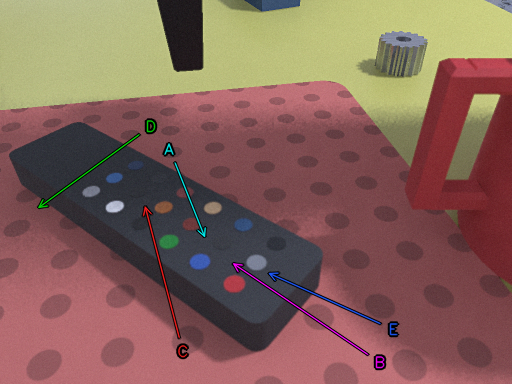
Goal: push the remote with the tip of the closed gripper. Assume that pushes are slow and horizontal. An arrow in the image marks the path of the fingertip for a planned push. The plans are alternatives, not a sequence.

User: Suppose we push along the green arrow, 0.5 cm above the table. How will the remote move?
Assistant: It slides, and turns counterclockwise by about 35° (seen from above).

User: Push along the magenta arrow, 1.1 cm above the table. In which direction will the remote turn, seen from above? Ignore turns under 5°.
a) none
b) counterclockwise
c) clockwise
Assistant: a

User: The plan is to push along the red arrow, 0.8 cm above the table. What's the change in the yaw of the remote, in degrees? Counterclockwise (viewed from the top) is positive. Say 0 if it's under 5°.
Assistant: 18
